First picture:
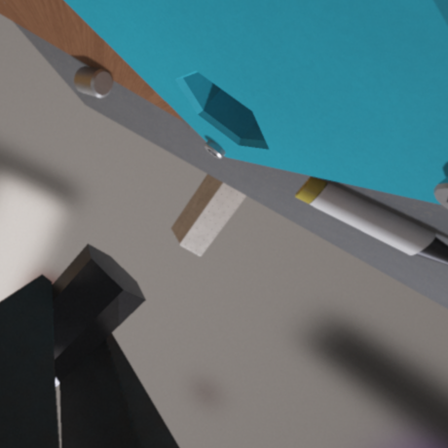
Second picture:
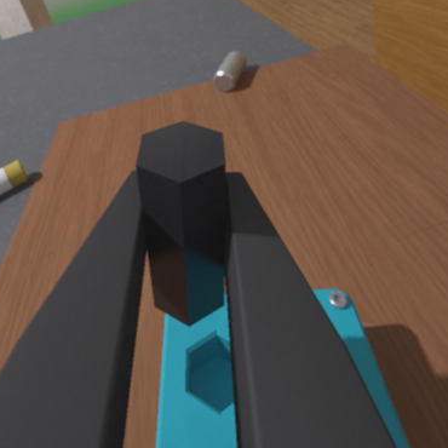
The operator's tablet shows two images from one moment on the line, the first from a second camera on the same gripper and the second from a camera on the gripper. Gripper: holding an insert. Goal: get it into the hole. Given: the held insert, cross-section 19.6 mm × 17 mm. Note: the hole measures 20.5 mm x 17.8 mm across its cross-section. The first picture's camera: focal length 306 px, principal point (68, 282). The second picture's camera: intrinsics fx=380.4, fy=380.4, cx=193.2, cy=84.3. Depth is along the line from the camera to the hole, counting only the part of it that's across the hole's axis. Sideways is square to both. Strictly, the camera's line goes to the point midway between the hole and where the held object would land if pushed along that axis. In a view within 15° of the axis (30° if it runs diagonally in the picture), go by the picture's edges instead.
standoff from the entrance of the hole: 37.0 mm
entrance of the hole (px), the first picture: (220, 113)
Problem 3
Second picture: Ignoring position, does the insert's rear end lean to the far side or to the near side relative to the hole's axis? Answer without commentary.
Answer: near side
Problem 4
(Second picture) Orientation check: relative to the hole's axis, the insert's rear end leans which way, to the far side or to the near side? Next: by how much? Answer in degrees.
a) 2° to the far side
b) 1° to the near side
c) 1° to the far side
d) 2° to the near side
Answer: d
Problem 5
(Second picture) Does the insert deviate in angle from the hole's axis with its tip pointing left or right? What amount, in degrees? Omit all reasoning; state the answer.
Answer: left, 1°
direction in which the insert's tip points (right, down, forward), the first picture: [0.63, -0.70, -0.34]
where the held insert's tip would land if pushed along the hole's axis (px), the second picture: (197, 368)
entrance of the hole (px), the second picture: (218, 368)
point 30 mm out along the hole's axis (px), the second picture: (215, 304)
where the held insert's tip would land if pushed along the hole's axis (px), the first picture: (240, 135)
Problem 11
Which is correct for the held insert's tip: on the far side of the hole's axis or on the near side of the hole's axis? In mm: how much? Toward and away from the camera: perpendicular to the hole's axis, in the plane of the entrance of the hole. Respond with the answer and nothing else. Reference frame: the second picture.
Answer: far side, 0.6 mm
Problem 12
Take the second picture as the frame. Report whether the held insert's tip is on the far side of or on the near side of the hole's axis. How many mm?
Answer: far side, 0.6 mm
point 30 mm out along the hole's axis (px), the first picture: (115, 233)
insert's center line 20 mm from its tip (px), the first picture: (64, 325)
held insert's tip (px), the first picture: (116, 270)
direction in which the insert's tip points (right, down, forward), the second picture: [0.03, 0.88, 0.47]
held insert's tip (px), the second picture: (189, 287)
